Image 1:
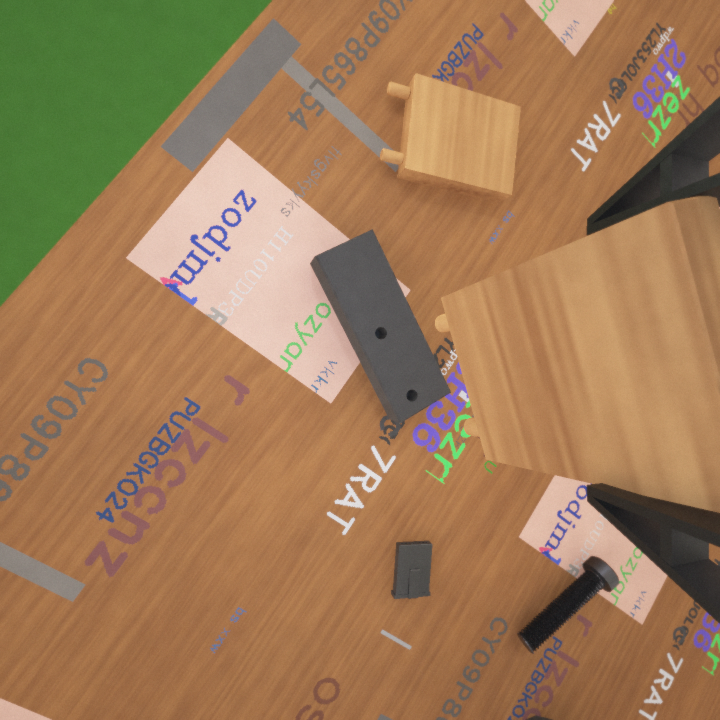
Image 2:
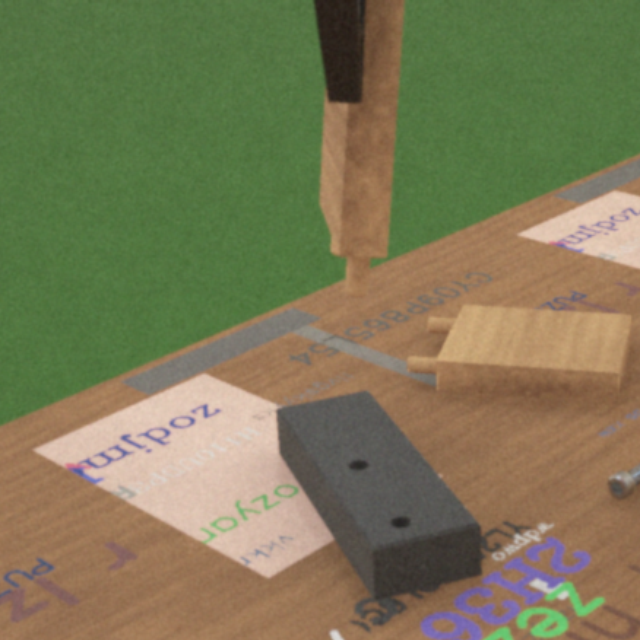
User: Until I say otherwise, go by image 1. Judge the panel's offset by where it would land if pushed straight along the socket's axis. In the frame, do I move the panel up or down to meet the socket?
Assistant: up
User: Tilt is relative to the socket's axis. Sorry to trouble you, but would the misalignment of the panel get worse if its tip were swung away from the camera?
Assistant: No
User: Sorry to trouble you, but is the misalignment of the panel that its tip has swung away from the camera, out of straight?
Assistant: No
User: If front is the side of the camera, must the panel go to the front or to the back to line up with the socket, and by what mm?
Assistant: To the back, 4.8 mm.
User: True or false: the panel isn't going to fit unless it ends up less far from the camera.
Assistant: False
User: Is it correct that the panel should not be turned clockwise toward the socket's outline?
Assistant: Yes
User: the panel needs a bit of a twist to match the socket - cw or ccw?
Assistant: ccw
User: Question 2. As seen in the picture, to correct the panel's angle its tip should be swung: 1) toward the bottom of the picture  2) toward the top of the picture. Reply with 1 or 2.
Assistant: 2
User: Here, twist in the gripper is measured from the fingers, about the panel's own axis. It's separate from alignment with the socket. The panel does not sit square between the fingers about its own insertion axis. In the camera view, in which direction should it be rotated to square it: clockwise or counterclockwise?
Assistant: Clockwise
